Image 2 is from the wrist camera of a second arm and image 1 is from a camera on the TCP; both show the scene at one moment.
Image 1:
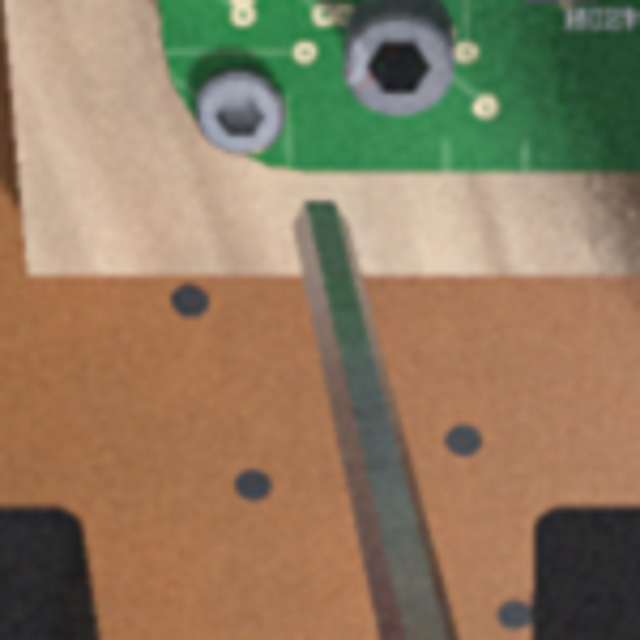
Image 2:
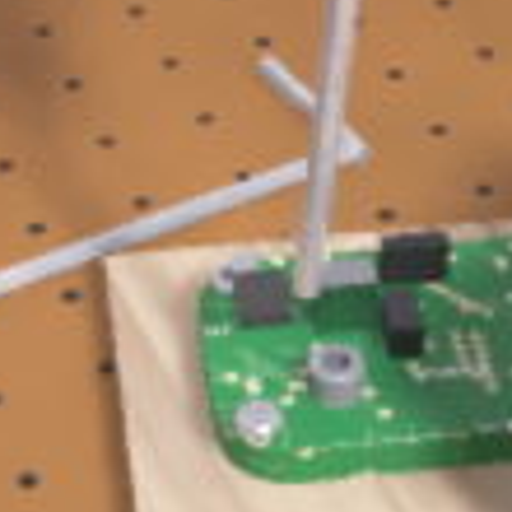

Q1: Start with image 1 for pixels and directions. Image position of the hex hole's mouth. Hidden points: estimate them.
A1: [398, 67]
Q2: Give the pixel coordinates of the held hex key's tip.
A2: [319, 222]
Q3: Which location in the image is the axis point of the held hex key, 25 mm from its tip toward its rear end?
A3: [354, 369]
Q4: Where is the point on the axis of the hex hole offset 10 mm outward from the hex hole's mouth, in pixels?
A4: [395, 130]
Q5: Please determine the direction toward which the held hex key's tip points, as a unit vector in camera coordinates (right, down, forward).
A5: [-0.13, -0.37, 0.92]
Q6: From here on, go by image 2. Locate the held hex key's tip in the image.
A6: [305, 292]
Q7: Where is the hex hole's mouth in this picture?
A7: [335, 360]
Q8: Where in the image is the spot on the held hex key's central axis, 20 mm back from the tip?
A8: [324, 150]
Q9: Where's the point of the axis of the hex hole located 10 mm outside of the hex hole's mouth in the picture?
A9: [337, 303]
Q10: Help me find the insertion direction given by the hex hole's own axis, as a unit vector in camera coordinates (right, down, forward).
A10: [-0.02, 0.67, 0.75]
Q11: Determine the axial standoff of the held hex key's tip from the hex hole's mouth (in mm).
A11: 15.6
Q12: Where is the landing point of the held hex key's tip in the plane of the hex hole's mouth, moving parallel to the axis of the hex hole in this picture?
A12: [304, 383]
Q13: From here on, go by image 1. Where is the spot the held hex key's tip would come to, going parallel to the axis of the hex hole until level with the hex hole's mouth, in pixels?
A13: [329, 118]
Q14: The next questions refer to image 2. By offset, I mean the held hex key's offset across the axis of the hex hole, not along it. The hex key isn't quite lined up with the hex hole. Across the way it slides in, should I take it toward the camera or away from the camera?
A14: away
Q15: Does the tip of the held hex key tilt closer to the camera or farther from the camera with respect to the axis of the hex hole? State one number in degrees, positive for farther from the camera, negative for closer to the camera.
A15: -9
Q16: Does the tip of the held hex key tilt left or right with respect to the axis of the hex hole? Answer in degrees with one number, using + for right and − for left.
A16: -6
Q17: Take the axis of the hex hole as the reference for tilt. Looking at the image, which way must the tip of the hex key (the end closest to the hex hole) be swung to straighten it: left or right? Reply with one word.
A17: right
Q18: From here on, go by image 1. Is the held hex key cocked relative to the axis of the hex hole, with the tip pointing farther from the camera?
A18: Yes
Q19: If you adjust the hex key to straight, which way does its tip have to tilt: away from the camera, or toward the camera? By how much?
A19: Toward the camera, 9 degrees
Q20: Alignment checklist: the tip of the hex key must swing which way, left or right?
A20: right
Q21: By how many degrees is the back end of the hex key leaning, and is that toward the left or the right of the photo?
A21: 7°, toward the right.
